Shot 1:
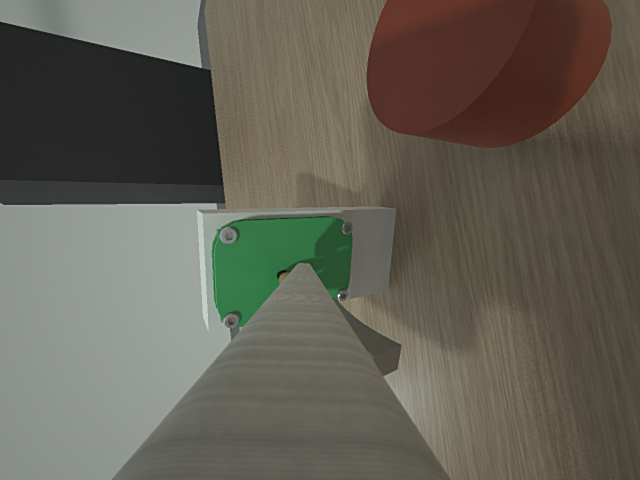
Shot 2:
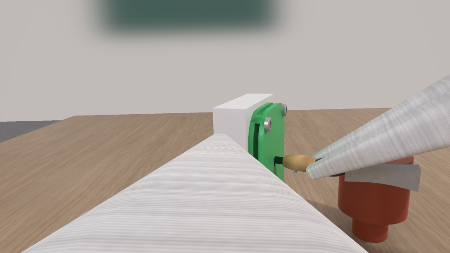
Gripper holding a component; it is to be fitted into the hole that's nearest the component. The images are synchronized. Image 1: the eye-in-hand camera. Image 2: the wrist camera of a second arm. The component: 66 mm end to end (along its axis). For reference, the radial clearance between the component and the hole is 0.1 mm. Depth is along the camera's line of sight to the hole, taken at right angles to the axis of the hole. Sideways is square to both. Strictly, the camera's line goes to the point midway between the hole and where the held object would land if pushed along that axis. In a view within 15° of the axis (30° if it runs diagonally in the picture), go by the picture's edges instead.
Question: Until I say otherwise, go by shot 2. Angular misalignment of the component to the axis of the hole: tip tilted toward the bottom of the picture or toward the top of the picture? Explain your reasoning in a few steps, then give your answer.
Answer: Tip at [274, 159]
50 mm back along its center line: [378, 172]
If it were straight, that would be at [378, 169]
The difference has a component of 3.3 px toward the bottom of the picture
At about 2.12 px/mm, that's 3.3 / 2.12 = 1.6 mm
Its tail end leans asin(1.6 / 50) = 2° that way, so its tip points toward the top of the picture
Answer: up
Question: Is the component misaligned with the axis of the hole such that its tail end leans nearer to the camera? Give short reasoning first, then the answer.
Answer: If it were straight, the component would be seen about 78° from end-on
It's seen about 75° from end-on
Its tail end leans 78 - 75 = 3° nearer to the camera, so its tip points further from the camera
Answer: yes
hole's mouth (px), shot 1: [283, 273]
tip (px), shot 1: [280, 274]
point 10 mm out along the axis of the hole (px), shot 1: [292, 280]
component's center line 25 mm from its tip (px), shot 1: [307, 297]
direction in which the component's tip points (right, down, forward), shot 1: [-0.51, -0.24, 0.82]
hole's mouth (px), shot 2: [274, 162]
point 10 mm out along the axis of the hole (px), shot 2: [293, 164]
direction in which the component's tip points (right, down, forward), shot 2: [-0.91, -0.08, 0.41]
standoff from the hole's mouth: 0.2 mm
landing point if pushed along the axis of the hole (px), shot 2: [274, 159]
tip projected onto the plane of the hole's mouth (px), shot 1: [280, 274]
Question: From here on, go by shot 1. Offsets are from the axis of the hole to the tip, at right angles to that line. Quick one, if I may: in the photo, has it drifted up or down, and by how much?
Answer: Down, 1.3 mm
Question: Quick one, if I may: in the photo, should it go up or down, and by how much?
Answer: Up, 1.3 mm
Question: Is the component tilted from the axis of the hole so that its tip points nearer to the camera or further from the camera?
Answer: nearer
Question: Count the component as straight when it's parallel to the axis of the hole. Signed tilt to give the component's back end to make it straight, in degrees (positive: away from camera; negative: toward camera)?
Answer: -2°
